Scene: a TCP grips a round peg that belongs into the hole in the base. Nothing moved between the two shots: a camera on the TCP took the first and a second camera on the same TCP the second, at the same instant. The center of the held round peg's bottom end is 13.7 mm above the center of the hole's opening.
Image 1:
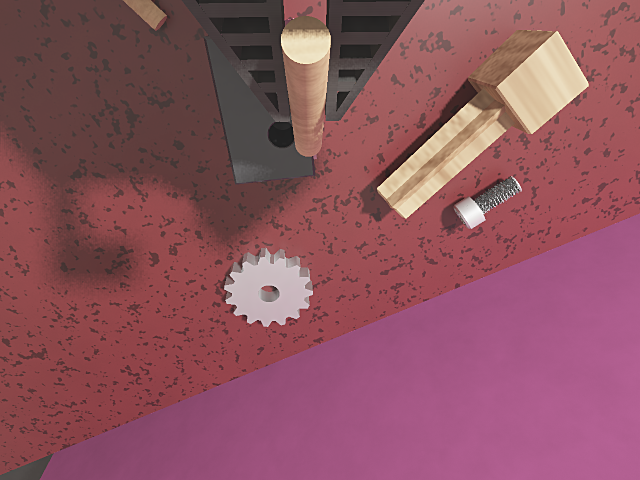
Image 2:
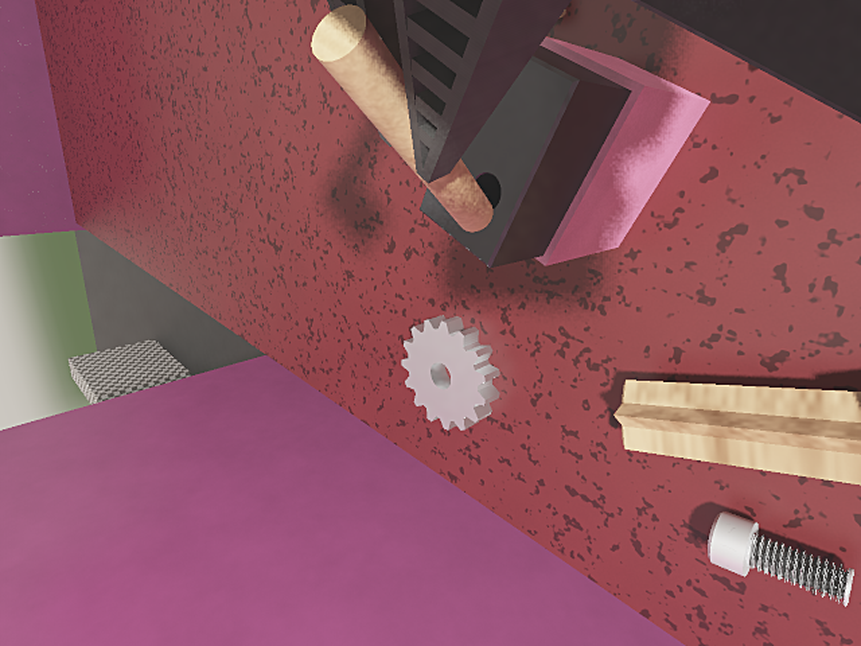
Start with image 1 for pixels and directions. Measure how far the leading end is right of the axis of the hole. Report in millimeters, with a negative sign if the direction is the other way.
+9
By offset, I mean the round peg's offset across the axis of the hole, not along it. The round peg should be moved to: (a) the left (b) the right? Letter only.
a
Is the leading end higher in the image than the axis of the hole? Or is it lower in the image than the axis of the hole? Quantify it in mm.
0 mm
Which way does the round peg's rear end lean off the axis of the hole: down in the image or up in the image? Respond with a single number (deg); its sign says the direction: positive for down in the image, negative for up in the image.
-34
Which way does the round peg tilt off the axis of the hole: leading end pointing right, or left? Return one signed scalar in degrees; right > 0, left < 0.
+2
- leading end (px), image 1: (308, 143)
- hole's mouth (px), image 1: (281, 134)
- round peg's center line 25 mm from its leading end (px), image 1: (307, 114)
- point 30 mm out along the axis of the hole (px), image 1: (281, 161)
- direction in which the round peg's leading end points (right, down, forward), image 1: [-0.02, 0.06, 1.00]
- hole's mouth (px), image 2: (485, 192)
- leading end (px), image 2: (475, 214)
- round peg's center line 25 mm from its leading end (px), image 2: (434, 160)
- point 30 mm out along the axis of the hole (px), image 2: (402, 198)
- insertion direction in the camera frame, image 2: [0.70, -0.22, 0.68]
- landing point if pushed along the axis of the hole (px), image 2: (509, 210)
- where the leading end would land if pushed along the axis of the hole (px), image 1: (306, 132)
